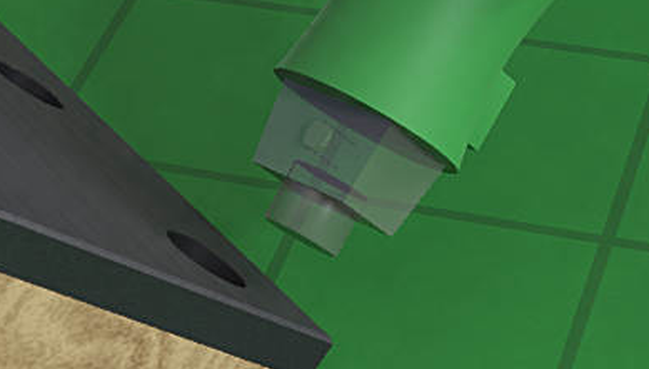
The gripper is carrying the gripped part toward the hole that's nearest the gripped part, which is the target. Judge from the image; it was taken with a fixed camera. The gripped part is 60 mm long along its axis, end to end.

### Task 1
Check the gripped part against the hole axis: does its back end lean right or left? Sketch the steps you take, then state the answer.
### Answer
Tip at [299, 237]
30 mm back along its center line: [402, 55]
If it were straight, that would be at [419, 62]
The difference has a component of 17.3 px left
At about 7.08 px/mm, that's 17.3 / 7.08 = 2.4 mm
Its back end leans asin(2.4 / 30) = 5° that way, so its tip points right
Answer: Left
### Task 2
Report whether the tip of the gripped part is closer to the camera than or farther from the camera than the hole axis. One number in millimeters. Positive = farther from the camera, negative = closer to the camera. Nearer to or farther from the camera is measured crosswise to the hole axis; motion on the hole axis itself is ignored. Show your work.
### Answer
Tip at [299, 237], hole at [207, 258]
Gap along the axis ≈ 9.0 mm
Pushed straight in, it lands at [264, 288]
Its miss has a component of 7.9 px farther from the camera
Scale that way ≈ 1.38 px/mm
Offset = 7.9 / 1.38 = 5.7 mm
Answer: 5.7
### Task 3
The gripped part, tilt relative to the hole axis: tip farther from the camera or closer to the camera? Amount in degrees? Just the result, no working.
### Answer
Closer, 14°
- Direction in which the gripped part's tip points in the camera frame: [-0.49, 0.87, -0.01]
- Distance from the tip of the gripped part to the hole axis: 10.7 mm
